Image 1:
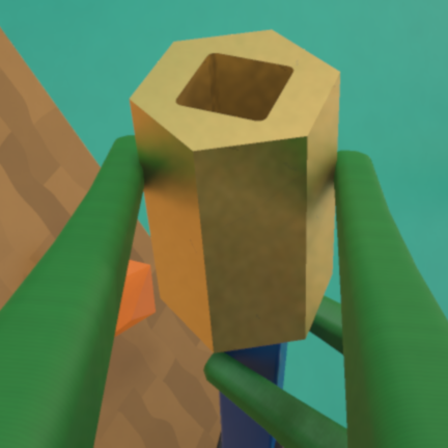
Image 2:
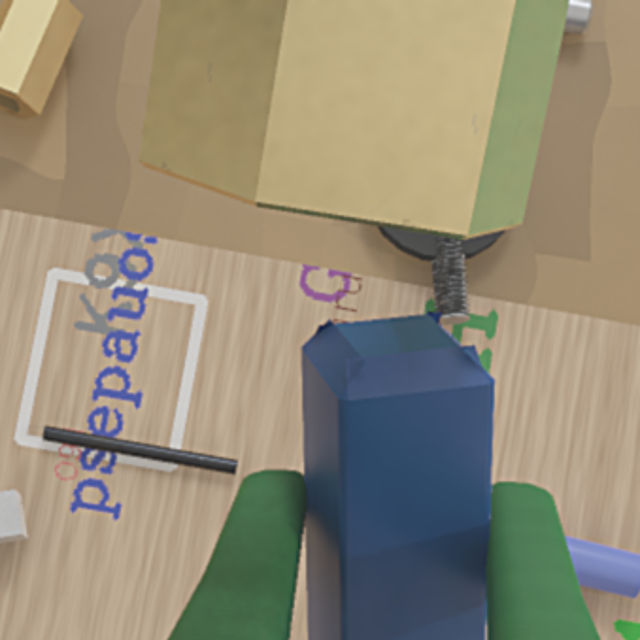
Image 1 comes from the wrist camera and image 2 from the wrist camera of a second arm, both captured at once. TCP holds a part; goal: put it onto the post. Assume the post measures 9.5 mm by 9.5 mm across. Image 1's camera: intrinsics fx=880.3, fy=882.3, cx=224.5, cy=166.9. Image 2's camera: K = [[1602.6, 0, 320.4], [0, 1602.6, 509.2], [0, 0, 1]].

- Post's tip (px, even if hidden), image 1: (255, 293)

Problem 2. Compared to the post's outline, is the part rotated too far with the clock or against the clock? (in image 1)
with

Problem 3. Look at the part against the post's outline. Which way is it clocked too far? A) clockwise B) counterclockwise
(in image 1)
A
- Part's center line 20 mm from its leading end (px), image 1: (240, 169)
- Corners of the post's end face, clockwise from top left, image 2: (314, 320), (437, 307), (480, 350), (350, 364)
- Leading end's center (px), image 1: (247, 287)
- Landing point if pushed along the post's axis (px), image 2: (335, 339)

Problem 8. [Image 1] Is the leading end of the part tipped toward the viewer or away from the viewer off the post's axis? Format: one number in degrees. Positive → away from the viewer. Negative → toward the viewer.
-13.7

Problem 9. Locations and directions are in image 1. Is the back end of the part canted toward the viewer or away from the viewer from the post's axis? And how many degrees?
13.7° away

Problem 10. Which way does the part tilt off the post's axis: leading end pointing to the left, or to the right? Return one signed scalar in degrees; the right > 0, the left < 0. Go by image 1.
2.7

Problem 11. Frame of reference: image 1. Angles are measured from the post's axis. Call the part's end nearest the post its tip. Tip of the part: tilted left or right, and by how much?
Right by 2.7°
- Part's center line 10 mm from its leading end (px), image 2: (366, 14)
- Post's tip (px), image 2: (395, 334)
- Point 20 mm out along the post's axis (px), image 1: (257, 216)
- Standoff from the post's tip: 8 mm

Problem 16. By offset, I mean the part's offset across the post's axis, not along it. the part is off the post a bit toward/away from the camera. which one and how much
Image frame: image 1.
toward, 3 mm

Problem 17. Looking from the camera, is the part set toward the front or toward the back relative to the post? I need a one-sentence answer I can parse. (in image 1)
It is set toward the front.
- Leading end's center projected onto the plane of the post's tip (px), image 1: (246, 316)
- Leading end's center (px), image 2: (334, 197)
